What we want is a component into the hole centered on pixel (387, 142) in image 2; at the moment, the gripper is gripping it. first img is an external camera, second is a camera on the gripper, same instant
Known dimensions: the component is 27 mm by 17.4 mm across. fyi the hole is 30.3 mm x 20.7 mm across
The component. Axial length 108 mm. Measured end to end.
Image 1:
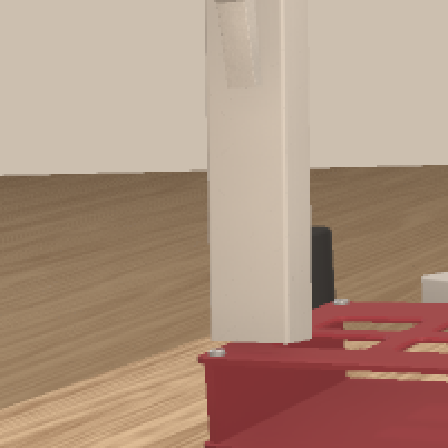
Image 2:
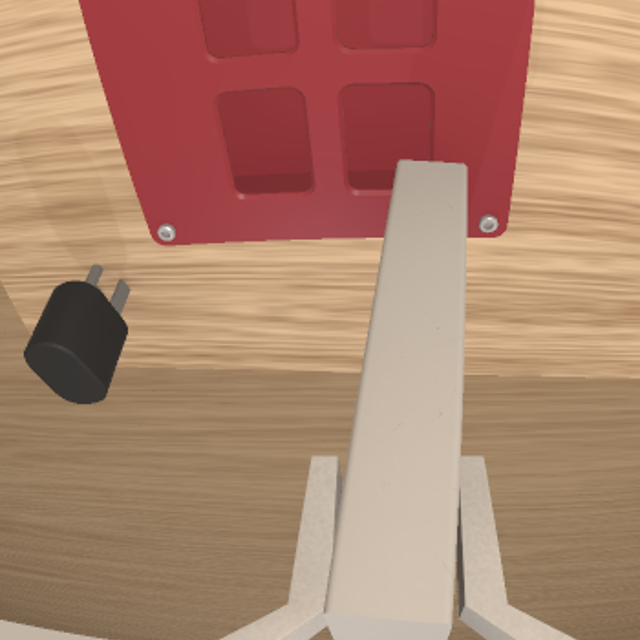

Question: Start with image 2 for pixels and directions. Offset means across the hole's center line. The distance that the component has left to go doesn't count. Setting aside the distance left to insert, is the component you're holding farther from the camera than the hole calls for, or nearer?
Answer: Farther
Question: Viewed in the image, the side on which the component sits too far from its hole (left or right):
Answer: Right
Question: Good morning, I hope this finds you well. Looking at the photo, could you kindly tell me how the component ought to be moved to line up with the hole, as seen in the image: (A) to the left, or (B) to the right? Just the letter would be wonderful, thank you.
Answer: A
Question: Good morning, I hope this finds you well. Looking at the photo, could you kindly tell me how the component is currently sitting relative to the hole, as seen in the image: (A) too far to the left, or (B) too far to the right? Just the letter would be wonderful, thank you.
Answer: B
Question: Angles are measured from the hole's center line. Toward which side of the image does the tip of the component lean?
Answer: Right
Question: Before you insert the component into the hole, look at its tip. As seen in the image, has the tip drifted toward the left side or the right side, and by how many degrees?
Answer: The right side, 5 degrees
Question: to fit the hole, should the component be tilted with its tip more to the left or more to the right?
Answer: left
